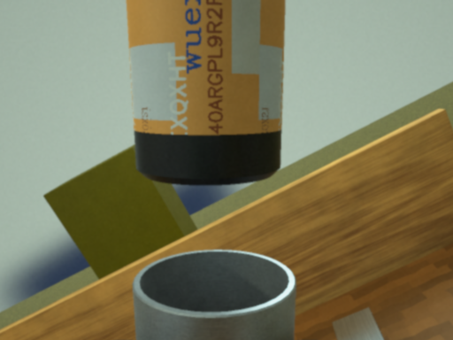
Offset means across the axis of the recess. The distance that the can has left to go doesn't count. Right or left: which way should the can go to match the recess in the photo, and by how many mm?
Right, 1.2 mm

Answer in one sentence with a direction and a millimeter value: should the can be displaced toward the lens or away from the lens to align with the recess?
It should be displaced 6.1 mm toward the lens.
